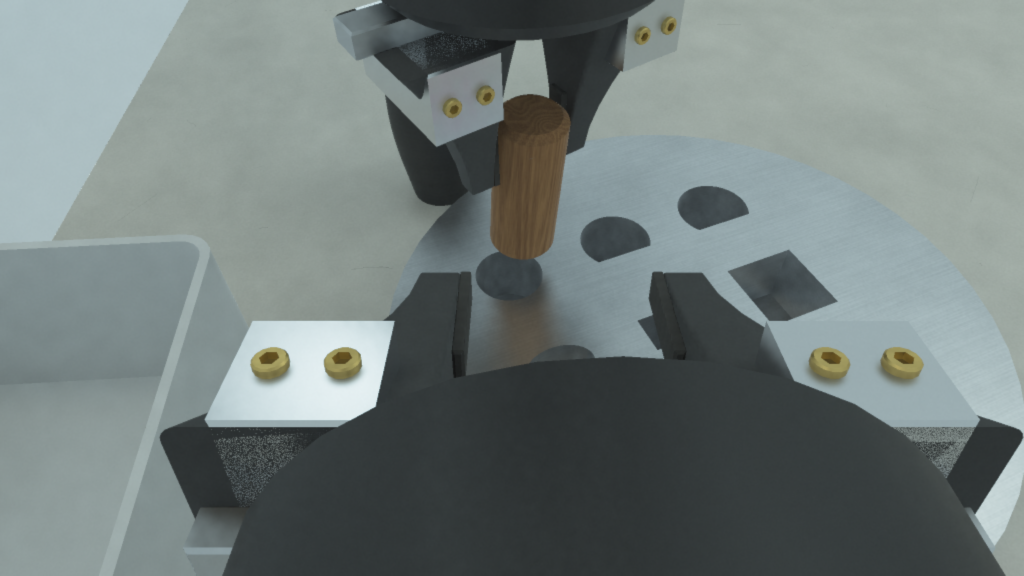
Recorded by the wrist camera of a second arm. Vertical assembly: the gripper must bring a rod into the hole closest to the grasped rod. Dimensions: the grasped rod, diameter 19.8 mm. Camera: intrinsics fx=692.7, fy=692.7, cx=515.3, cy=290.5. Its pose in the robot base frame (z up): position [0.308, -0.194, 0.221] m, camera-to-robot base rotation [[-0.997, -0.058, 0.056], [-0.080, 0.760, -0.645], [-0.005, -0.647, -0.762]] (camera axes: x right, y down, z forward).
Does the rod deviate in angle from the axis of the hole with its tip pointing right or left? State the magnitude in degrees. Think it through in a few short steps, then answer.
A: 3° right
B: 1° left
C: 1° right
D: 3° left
Tip at [521, 238]
30 mm back along its center line: [527, 168]
If it were straight, that would be at [521, 162]
The difference has a component of 5.8 px right
At about 3.61 px/mm, that's 5.8 / 3.61 = 1.6 mm
Its tail end leans asin(1.6 / 30) = 3° that way, so its tip points left
=> D

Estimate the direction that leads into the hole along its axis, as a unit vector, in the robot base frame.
[0.00, 0.00, -1.00]

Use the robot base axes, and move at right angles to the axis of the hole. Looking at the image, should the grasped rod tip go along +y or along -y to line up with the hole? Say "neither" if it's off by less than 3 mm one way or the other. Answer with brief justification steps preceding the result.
Move right ≈ -4.0 mm, along [-1.00, -0.09, 0.00]
Move farther from the camera ≈ -5.2 mm, along [0.09, -1.00, 0.00]
y: -4.0 × -0.09 + -5.2 × -1.0 = 5.6 mm
=> +y

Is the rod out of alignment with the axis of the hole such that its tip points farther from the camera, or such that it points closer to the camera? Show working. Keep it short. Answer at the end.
Tip at [521, 238]
30 mm back along its center line: [527, 168]
If it were straight, that would be at [521, 162]
The difference has a component of 5.4 px closer to the camera
At about 2.33 px/mm, that's 5.4 / 2.33 = 2.3 mm
Its tail end leans asin(2.3 / 30) = 4° that way, so its tip points farther from the camera
=> farther

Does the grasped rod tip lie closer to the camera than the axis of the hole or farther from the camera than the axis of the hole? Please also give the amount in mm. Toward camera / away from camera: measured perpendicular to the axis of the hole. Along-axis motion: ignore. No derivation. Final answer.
5.2 mm farther

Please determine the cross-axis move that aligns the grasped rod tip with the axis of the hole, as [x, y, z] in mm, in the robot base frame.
[3.6, 5.6, 0.0]

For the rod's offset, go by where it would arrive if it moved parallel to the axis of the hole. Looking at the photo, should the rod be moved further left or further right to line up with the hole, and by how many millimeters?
Further left, 4.0 mm

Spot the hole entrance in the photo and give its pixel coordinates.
[509, 274]

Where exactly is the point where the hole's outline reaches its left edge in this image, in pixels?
[475, 274]

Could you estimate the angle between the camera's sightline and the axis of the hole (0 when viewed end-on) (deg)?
42

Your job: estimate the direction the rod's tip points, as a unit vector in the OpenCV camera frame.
[-0.05, 0.59, 0.81]

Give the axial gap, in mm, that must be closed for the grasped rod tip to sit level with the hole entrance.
10.9 mm

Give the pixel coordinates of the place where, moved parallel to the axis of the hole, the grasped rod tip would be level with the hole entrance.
[521, 262]

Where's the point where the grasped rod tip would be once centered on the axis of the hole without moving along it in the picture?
[508, 250]
